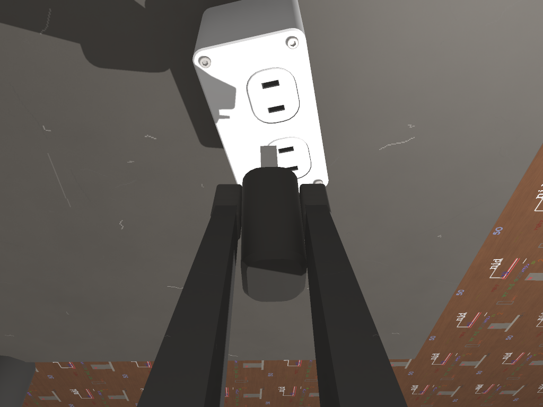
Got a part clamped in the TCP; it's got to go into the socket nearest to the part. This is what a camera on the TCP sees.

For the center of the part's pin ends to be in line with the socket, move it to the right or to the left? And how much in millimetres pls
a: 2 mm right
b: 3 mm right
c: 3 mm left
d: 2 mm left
b
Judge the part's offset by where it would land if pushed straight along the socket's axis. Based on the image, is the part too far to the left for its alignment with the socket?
Yes
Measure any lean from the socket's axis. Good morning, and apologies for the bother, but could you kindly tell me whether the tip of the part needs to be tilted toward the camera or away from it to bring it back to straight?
Away
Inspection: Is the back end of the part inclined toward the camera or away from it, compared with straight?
The back end is inclined 2° away from the camera.
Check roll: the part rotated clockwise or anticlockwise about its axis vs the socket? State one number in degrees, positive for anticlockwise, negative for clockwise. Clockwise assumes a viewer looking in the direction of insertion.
-12
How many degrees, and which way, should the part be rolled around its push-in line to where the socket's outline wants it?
12° counterclockwise.
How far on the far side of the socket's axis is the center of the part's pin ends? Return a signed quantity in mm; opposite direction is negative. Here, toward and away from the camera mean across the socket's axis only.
8
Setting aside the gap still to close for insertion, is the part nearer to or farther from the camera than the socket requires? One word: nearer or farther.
farther
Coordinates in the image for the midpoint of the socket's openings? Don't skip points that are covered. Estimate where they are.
(273,97)
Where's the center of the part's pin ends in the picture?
(268,159)
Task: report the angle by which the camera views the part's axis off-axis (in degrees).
40
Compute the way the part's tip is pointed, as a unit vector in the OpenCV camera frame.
[-0.04, -0.72, 0.69]
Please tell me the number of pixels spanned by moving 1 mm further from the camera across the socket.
2.0
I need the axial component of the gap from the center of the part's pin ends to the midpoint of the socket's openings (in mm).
35
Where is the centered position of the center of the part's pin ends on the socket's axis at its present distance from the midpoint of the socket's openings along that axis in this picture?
(276,143)
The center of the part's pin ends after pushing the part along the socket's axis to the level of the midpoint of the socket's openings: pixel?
(266,112)
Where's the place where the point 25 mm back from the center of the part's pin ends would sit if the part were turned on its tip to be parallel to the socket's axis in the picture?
(270,201)
